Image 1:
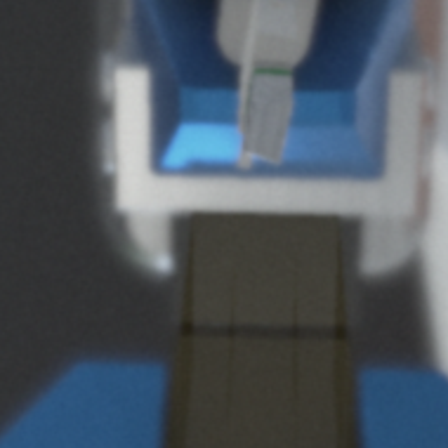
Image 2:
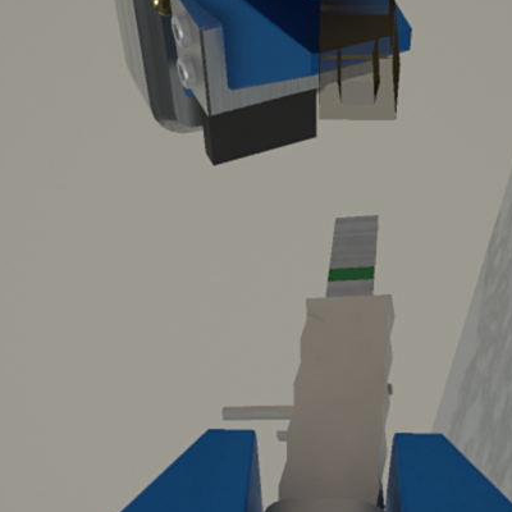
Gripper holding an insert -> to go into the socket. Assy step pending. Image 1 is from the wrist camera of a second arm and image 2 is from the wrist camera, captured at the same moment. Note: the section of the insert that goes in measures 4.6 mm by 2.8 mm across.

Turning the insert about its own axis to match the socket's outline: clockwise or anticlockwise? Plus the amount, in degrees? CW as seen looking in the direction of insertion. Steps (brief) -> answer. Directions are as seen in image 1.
Across its tip, its midline runs from [247, 128] to [286, 135]
Matched to the socket, that would run from [247, 131] to [287, 132]
So it's rolled about 10° anticlockwise
Answer: Clockwise, 10°
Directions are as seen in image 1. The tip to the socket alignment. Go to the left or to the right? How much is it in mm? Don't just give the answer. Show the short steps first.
Tip at [267, 131], socket at [264, 290]
Gap along the axis ≈ 24.5 mm
Pushed straight in, it lands at [264, 295]
Its miss has a component of 0.1 px to the left
Scale that way ≈ 18.0 px/mm
Offset = 0.1 / 18.0 = 0.0 mm
Answer: 0.0 mm
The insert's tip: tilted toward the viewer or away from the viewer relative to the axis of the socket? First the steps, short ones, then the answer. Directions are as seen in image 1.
Tip at [267, 131]
30 mm back along its center line: [267, 30]
If it were straight, that would be at [269, 3]
The difference has a component of 26.6 px away from the viewer
At about 10.97 px/mm, that's 26.6 / 10.97 = 2.4 mm
Its tail end leans asin(2.4 / 30) = 5° that way, so its tip points toward the viewer
Answer: Toward
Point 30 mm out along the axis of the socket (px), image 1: [267, 100]
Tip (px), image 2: [358, 225]
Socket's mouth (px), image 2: [358, 93]
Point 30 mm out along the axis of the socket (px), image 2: [362, 261]
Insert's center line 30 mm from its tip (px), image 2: [334, 466]
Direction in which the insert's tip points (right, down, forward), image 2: [0.13, -0.75, 0.65]
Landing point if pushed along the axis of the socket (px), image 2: [356, 93]
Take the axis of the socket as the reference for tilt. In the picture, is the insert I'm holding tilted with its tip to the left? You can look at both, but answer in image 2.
No
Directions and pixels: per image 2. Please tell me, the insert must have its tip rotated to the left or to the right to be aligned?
To the left.
